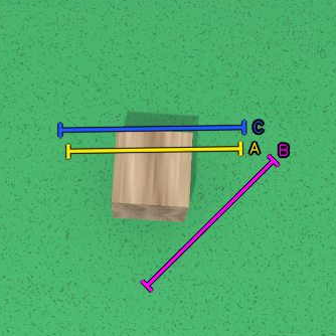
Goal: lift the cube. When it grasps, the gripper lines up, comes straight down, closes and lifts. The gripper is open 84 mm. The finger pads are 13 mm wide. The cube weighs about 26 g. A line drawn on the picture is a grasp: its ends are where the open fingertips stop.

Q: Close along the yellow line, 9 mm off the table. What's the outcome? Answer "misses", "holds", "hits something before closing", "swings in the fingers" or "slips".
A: holds
